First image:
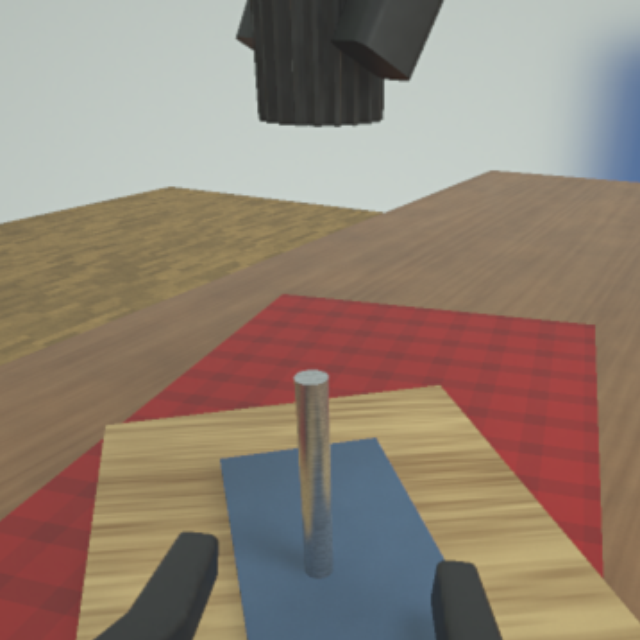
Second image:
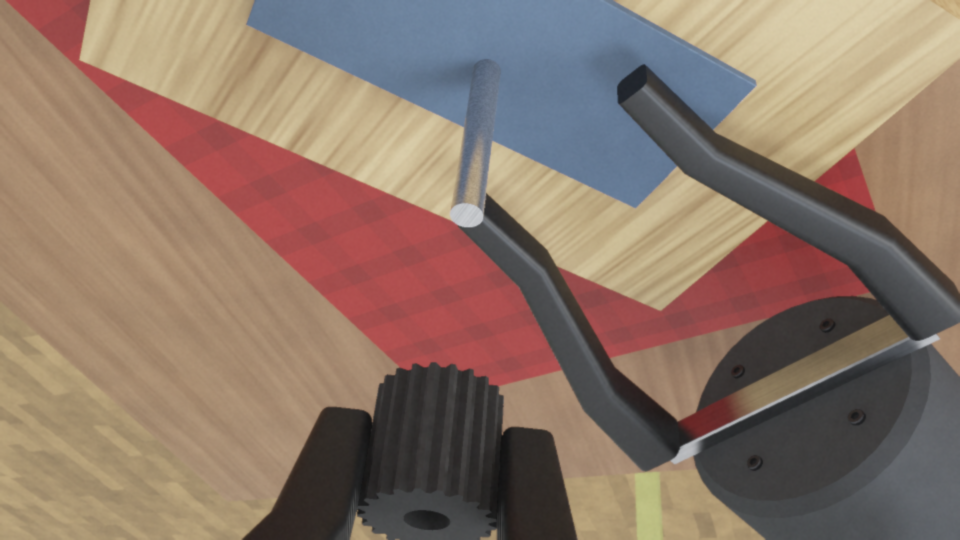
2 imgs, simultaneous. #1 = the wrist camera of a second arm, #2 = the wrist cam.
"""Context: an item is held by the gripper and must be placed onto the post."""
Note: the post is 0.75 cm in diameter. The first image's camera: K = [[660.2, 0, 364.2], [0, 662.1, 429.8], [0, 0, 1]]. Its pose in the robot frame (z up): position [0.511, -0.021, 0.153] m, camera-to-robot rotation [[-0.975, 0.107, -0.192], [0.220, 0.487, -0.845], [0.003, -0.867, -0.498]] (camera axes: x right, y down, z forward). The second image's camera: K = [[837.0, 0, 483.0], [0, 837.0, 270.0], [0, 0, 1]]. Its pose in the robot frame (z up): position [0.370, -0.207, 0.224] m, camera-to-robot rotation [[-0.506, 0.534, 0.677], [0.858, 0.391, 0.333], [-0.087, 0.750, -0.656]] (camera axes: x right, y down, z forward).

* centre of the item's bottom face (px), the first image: (321, 119)
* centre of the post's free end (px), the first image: (311, 377)
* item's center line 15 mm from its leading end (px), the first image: (318, 23)
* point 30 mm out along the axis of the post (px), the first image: (305, 239)
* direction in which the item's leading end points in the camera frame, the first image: [-0.01, 0.85, 0.52]
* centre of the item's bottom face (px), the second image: (440, 397)
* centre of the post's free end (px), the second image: (466, 215)
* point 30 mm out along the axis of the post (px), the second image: (451, 320)
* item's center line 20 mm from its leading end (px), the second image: (429, 501)
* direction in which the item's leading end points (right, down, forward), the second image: [0.07, -0.76, 0.65]
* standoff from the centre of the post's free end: 51.3 mm
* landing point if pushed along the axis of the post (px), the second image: (468, 201)
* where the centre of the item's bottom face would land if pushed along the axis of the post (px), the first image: (328, 372)

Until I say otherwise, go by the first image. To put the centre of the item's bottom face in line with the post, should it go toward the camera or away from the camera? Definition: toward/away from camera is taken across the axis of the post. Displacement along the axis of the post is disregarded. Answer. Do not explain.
toward

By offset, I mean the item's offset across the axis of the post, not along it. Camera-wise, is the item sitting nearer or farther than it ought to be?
farther

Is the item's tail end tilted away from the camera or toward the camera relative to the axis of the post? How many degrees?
toward, 1°

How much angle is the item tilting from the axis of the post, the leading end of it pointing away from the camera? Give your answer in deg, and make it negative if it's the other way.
1
